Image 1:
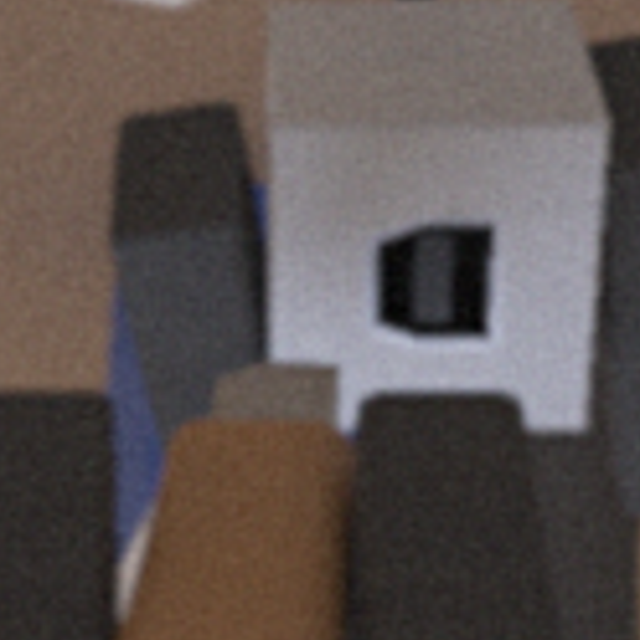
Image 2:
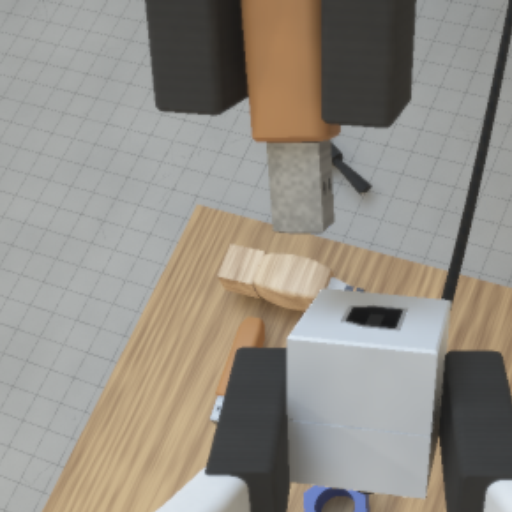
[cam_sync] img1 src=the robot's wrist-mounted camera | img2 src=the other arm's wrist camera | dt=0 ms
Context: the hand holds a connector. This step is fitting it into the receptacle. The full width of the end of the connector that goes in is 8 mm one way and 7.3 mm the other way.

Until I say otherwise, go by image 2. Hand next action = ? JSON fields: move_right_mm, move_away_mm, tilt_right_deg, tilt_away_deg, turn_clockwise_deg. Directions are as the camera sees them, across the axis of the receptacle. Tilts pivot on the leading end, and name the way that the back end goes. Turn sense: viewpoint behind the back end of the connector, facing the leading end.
{"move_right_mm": 10.5, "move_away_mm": 1.1, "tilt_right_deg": 4, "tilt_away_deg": -5, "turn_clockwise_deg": 1}
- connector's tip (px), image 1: (280, 420)
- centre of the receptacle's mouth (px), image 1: (433, 283)
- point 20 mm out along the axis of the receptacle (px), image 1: (454, 427)
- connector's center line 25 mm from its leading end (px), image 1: (244, 613)
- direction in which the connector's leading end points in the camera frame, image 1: [0.09, -0.49, 0.87]
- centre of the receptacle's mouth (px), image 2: (374, 316)
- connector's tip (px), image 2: (303, 228)
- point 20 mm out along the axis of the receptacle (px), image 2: (380, 179)
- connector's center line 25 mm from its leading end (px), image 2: (291, 31)
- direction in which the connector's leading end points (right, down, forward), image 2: [0.03, 0.92, 0.39]
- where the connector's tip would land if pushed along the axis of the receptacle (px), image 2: (303, 317)
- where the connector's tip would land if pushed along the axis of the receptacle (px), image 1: (278, 327)
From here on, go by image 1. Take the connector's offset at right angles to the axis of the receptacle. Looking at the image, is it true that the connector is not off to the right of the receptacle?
Yes
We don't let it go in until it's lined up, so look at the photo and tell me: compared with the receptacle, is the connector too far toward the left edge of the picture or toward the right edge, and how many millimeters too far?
Toward the left edge, 10 mm
